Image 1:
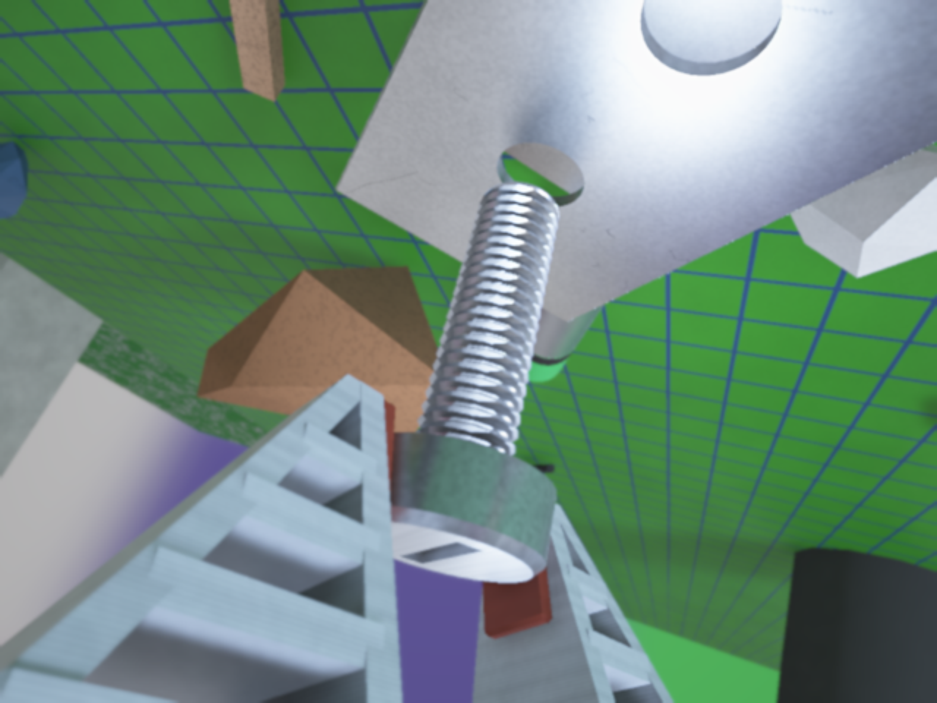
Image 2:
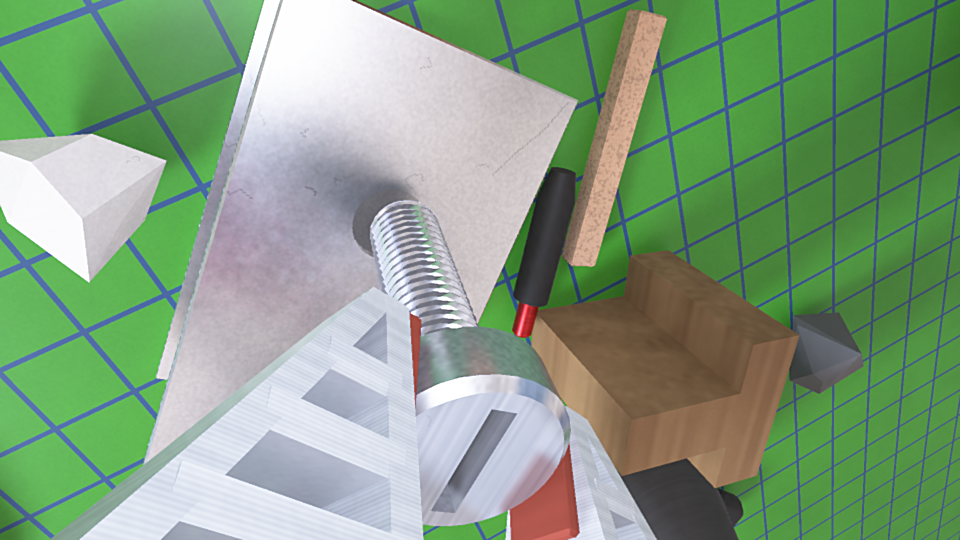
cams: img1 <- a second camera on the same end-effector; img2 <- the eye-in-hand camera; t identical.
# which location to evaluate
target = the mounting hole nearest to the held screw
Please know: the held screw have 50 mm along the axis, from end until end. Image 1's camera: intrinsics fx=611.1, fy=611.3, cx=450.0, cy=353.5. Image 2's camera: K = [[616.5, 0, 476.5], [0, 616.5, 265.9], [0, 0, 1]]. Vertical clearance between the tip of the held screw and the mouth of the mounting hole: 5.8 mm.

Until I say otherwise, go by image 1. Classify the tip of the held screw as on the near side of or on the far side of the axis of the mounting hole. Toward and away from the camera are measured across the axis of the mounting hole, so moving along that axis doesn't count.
Far side
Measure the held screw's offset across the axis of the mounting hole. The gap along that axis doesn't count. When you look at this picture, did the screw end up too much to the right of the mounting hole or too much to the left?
left
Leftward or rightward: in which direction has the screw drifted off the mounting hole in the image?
Leftward
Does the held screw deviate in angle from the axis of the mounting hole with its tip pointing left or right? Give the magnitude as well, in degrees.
6° left
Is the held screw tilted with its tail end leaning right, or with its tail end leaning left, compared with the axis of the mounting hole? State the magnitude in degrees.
6° right
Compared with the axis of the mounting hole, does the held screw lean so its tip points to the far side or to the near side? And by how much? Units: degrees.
7° to the far side
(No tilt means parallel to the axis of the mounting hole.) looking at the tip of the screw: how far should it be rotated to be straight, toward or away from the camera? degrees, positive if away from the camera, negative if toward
-7°
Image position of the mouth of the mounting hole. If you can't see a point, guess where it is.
(539, 176)
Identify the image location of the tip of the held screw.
(519, 210)
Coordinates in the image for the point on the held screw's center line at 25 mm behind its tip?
(485, 353)
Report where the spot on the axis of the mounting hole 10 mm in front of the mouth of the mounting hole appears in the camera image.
(519, 230)
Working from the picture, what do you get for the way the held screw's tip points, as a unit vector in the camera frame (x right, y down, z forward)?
[0.23, -0.84, 0.49]
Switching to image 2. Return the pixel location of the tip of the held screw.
(404, 229)
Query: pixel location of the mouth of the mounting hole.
(389, 225)
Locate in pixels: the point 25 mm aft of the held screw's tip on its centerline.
(430, 318)
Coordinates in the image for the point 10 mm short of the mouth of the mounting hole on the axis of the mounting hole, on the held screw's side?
(403, 247)
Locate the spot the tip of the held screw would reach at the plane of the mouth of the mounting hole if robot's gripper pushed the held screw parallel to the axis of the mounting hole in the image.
(396, 217)
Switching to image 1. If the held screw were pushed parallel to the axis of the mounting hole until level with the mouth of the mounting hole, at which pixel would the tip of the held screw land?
(530, 180)
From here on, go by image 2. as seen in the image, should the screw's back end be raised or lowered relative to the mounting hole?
it should be raised.
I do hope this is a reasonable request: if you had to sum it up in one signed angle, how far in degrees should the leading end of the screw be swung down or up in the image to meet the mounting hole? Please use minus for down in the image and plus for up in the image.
-7°
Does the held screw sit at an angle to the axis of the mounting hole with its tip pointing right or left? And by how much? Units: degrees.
7° right
